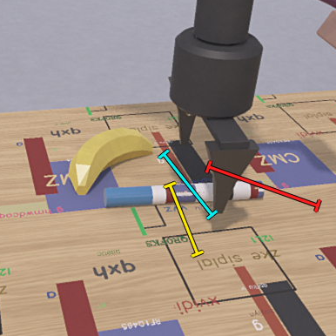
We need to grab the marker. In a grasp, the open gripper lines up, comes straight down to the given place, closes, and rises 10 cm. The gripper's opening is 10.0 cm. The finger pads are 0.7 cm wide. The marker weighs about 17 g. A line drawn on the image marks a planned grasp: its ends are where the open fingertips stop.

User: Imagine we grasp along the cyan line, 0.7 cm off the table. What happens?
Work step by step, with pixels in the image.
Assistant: Open fingertips: (163, 154) and (212, 214)
Way in: clear.
The fingers overlap it by 0.9 cm from their tips.
Width at the pads: 1.5 cm
Once gripped, the pads press on it head-on.
Weight: about 17 g
Center of mass: (184, 193), 1.0 cm horizontally from the middle of where it's gripped
The pads can hold that.
Answer: It's held firmly, and lifts cleanly.
